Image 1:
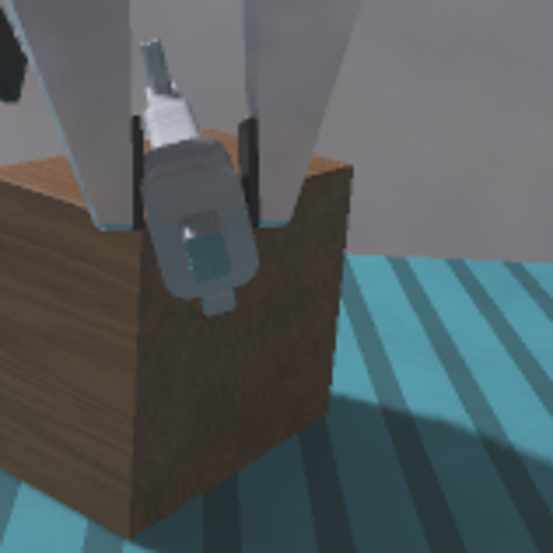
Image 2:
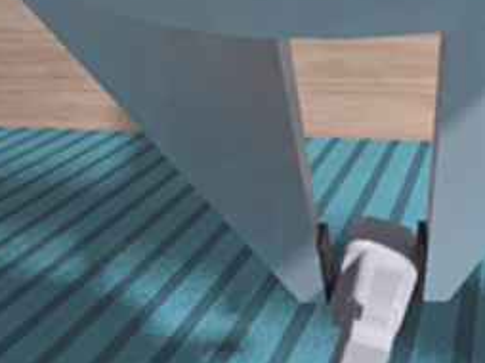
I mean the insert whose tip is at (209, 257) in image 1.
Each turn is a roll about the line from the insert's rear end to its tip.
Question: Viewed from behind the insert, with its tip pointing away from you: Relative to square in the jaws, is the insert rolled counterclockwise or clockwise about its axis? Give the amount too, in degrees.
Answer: 17° clockwise

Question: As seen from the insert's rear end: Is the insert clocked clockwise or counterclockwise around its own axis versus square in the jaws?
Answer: clockwise

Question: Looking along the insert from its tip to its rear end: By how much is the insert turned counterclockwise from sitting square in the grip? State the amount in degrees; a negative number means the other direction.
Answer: 17
